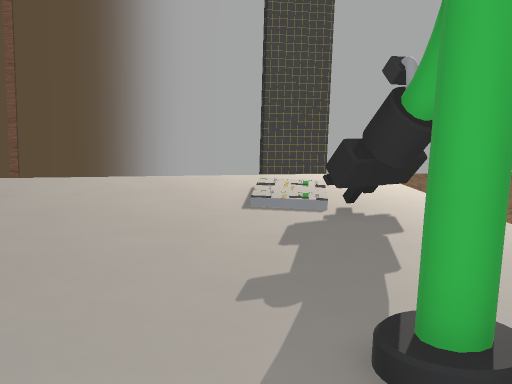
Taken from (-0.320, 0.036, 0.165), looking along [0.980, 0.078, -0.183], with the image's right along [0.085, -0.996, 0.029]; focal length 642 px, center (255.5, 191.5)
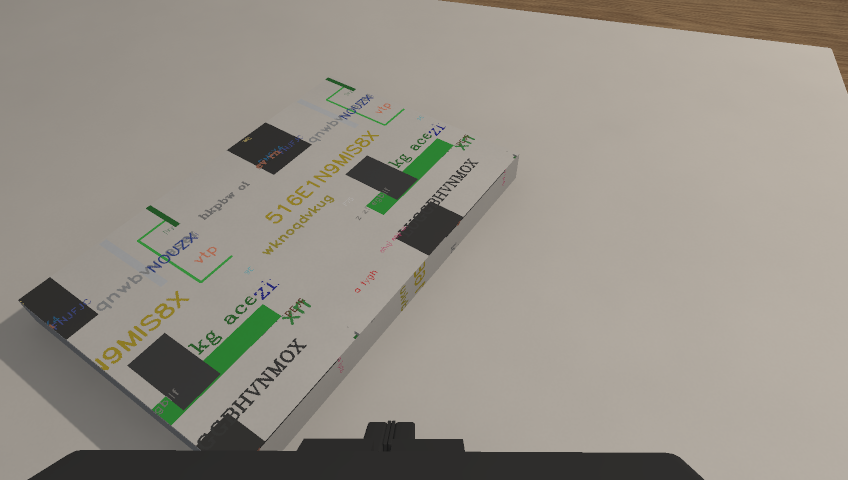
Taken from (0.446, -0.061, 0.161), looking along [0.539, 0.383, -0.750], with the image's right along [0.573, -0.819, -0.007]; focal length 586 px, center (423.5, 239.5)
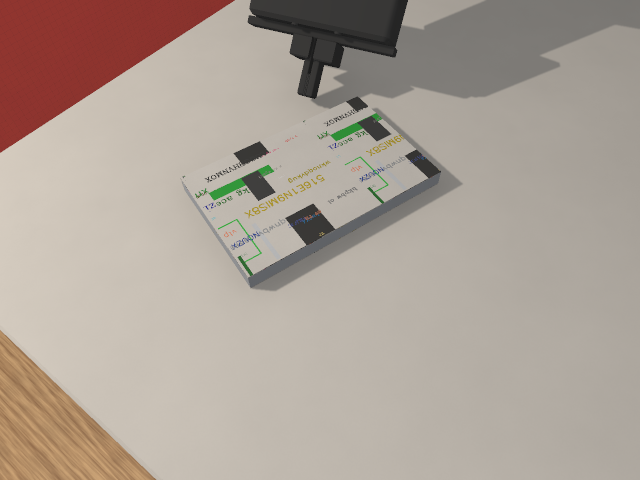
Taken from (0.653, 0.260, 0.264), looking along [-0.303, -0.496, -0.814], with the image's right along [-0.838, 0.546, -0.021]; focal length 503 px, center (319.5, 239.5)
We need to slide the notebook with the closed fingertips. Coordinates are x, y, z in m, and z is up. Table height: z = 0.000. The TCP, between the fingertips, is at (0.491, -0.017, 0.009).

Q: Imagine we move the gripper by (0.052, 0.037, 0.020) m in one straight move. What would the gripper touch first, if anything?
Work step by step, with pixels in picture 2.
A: Path of the gripper's tip: (391, 444) to (394, 218)
Height above the table: 0.009 m to 0.029 m
Nothing is in the way.
Answer: Nothing
